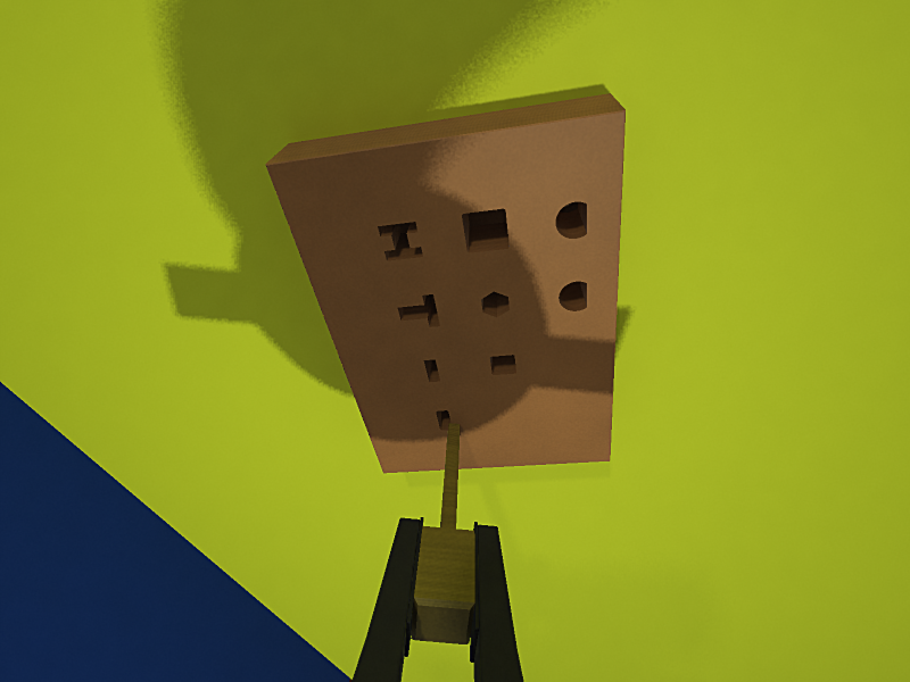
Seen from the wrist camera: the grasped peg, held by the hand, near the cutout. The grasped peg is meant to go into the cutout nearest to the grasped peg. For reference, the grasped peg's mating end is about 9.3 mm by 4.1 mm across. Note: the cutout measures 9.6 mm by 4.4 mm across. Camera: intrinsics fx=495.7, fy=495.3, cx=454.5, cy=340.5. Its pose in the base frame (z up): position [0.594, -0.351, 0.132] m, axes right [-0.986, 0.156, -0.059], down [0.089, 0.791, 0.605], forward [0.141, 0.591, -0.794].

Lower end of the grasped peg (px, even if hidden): (453, 433)
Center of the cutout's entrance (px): (444, 420)
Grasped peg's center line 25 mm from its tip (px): (450, 480)
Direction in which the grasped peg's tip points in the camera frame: [0.03, -0.39, 0.92]
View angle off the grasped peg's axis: 34 degrees
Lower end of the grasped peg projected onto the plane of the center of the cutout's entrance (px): (453, 428)

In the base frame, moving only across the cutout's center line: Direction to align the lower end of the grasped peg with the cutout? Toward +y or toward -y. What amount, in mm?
4 mm -y

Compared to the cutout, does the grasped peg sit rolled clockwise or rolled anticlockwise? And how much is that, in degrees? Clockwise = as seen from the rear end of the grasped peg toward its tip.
13 degrees clockwise

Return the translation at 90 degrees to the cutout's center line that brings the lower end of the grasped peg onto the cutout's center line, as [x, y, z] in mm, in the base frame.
[2.7, -4.4, 0.0]

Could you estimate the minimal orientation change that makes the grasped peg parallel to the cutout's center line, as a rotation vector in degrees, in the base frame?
[-14, 4, 0]

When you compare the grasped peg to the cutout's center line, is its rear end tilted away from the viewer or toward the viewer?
Toward

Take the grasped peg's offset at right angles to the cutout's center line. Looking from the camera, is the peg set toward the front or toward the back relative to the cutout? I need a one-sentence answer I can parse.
It is set toward the back.

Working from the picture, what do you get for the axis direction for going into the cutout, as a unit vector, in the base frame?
[0.00, 0.00, -1.00]

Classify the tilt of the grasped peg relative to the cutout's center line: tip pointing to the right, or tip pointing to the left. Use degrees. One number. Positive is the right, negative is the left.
-1

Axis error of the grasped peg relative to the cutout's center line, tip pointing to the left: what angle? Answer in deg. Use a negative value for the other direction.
1
